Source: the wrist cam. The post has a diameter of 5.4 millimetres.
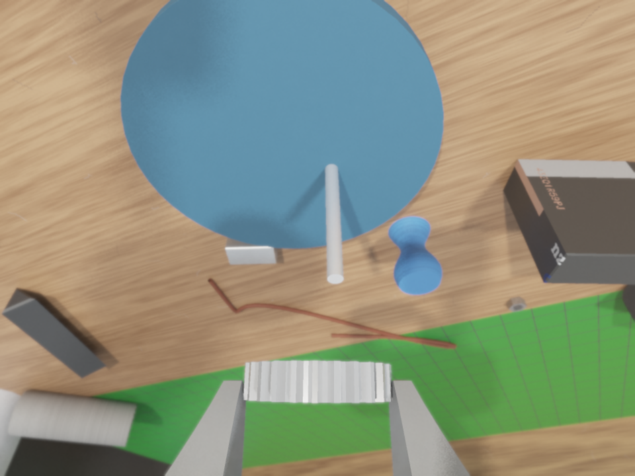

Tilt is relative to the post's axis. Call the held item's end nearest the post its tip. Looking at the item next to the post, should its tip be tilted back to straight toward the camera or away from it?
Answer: Its tip should be tilted back away from the camera.
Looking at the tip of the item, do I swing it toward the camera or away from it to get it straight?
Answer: Away
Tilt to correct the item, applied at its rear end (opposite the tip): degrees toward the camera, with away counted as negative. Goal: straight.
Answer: 22°
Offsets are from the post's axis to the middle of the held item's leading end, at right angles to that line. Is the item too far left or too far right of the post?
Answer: left
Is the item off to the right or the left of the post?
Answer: It's off to the left.
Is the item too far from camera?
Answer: No
